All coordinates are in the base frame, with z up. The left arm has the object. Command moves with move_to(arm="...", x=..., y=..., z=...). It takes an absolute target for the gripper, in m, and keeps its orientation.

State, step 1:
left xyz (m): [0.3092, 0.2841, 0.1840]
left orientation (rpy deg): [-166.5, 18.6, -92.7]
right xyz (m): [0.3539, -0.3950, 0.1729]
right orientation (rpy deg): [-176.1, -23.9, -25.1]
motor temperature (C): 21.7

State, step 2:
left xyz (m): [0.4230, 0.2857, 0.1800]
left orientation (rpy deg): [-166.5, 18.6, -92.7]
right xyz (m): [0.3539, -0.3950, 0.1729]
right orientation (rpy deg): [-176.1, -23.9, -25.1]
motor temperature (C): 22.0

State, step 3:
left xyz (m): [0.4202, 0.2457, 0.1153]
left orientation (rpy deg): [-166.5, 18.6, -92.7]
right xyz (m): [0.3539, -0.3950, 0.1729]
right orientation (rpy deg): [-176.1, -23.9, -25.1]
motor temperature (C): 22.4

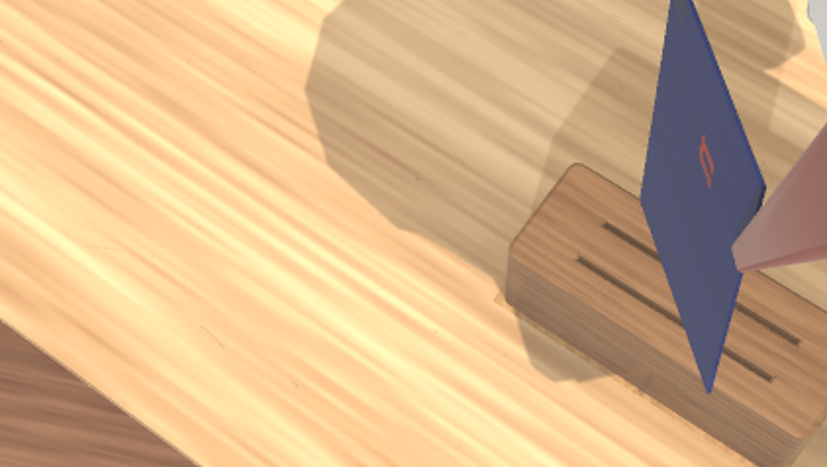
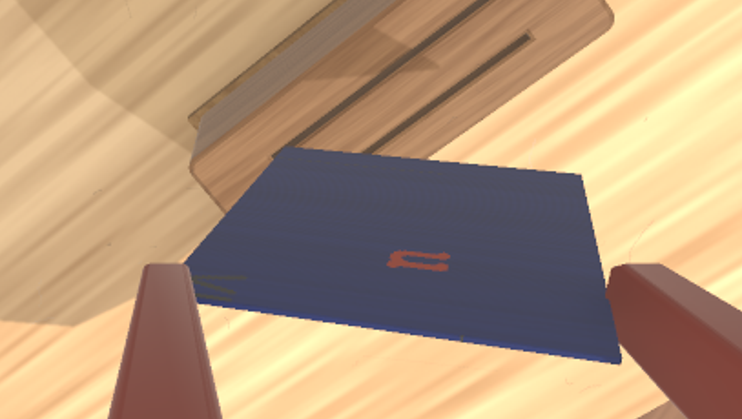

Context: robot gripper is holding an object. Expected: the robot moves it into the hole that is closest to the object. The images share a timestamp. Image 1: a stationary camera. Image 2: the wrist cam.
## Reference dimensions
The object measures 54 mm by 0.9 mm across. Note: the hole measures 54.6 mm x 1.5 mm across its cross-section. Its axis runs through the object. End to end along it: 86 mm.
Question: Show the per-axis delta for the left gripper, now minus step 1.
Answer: [0.1110, -0.0384, -0.0687]
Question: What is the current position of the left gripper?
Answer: [0.4202, 0.2457, 0.1153]
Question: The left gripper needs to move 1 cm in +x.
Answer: move_to(arm="left", x=0.4302, y=0.2457, z=0.1153)
